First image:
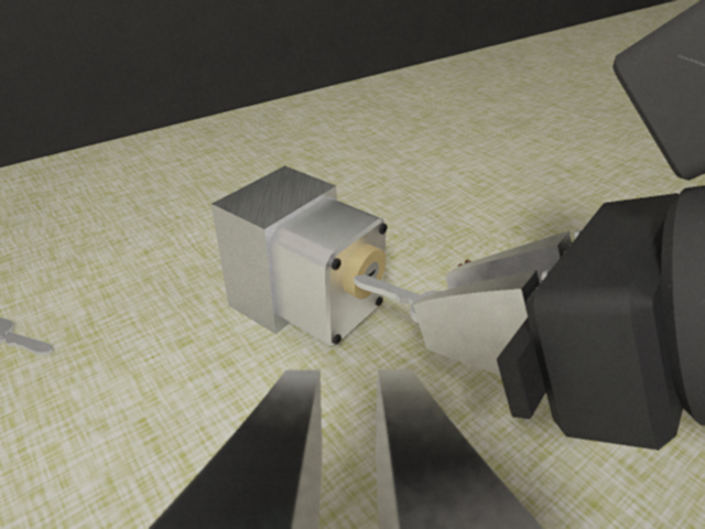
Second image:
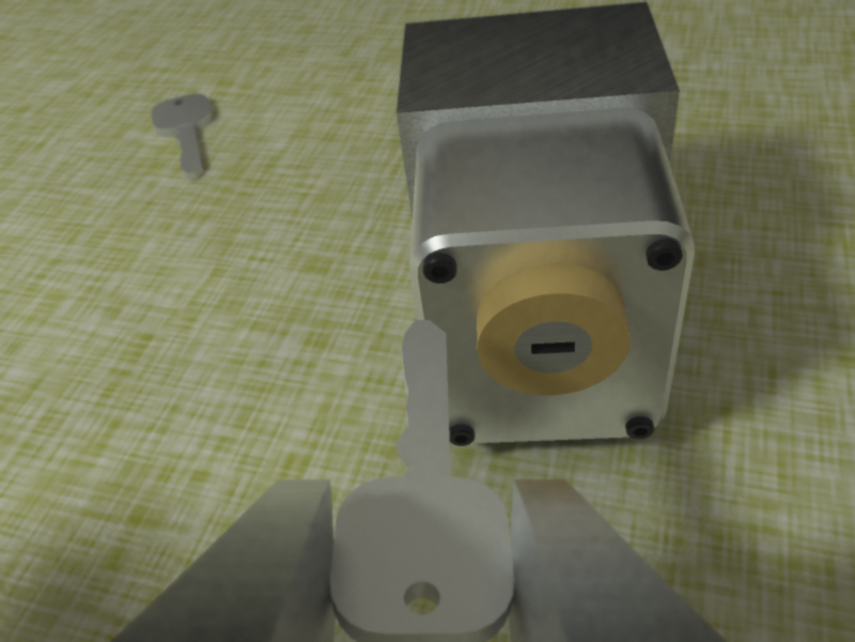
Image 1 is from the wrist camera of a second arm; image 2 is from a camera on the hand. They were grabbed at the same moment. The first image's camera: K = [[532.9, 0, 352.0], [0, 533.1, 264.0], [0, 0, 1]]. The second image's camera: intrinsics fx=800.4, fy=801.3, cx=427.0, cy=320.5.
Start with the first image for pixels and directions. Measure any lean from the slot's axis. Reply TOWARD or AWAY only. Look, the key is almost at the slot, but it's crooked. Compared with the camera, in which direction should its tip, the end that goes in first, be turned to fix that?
TOWARD
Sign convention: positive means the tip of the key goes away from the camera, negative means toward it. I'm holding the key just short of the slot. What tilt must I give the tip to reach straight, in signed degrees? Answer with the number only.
-2
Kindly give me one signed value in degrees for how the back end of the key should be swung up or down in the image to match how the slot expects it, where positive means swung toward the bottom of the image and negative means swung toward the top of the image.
+5°
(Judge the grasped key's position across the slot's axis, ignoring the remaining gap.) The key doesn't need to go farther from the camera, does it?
Yes, it does.
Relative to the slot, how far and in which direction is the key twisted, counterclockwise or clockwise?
It's twisted 6° clockwise.
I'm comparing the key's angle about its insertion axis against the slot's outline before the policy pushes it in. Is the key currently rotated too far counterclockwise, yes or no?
No.
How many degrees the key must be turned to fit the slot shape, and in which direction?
6° counterclockwise
